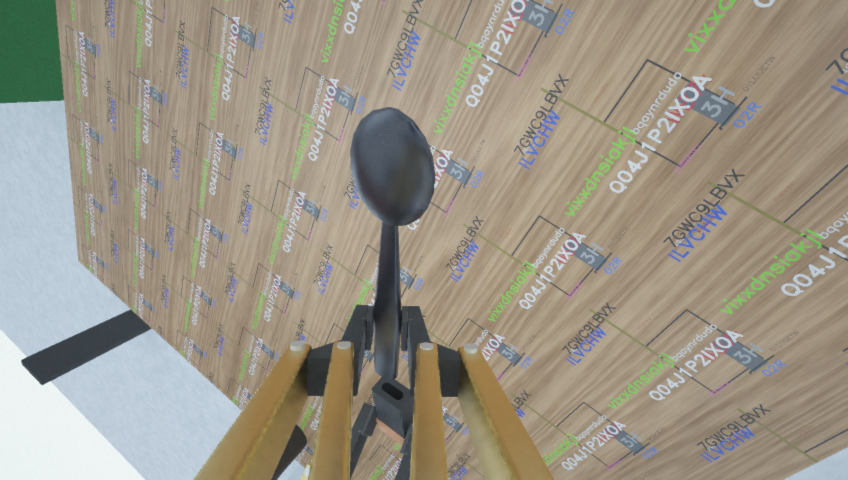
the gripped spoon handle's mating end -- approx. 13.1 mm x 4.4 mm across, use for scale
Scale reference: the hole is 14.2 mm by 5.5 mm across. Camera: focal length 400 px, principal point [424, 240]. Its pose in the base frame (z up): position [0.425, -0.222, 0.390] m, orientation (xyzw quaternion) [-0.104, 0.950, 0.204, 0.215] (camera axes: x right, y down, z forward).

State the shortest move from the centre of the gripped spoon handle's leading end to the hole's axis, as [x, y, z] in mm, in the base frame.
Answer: [-2.3, -0.1, -0.5]

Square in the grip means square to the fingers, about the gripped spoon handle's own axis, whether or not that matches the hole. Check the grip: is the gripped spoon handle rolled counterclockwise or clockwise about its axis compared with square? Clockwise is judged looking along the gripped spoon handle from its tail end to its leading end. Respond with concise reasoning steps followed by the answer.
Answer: Across its leading end, its midline runs from [379, 372] to [392, 378]
Square in the fingers, that would run from [378, 375] to [393, 375]
So it's rolled about 22° clockwise
Answer: clockwise

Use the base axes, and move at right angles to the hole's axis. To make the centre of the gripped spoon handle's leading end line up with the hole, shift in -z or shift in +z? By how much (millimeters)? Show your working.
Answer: Move right ≈ 2.1 mm, along [-0.76, -0.19, -0.61]
Move away from the camera ≈ -1.1 mm, along [0.64, -0.23, -0.73]
z: 2.1 × -0.61 + -1.1 × -0.73 = -0.5 mm
Answer: -z, 0.5 mm

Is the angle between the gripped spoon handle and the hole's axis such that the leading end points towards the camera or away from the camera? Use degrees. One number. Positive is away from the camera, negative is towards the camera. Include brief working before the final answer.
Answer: Leading end at [385, 375]
50 mm back along its center line: [387, 323]
If it were straight, that would be at [375, 317]
The difference has a component of 8.1 px towards the camera
At about 1.78 px/mm, that's 8.1 / 1.78 = 4.6 mm
Its tail end leans asin(4.6 / 50) = 5° that way, so its leading end points away from the camera
Answer: 5

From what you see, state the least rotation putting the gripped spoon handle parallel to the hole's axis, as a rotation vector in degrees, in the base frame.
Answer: [1, 2, 7]

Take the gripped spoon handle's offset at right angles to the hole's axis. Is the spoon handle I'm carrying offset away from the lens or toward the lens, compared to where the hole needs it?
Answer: It's offset away from the lens.

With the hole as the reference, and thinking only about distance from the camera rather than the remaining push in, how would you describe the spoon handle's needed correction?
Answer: Closer to the camera

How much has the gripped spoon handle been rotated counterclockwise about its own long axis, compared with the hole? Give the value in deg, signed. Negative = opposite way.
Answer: 15

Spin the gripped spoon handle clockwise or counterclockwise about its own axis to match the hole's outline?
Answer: clockwise

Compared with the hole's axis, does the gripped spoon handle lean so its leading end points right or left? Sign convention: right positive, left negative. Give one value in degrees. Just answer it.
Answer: -5

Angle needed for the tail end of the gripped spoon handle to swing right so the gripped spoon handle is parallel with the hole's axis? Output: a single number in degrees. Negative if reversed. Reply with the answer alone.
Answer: -5
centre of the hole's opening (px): [392, 391]
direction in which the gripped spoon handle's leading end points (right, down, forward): [-0.08, 0.70, 0.71]
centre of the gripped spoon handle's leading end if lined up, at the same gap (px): [390, 376]
